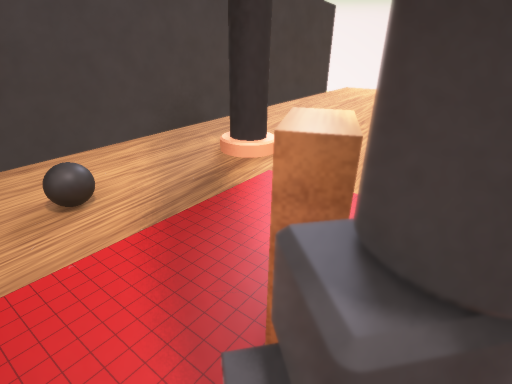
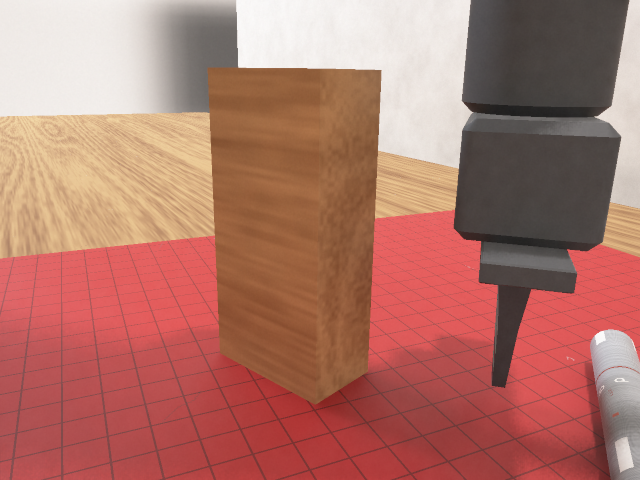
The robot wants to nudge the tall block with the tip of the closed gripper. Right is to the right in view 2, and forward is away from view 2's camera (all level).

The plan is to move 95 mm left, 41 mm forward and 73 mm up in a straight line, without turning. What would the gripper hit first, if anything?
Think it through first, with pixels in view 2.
Path of the gripper's tip: (497, 381) to (244, 159)
Height above the table: 7 mm to 80 mm
After 36 mm, the body of the gripper hits the tall block at (381, 69).
Answer: The tall block
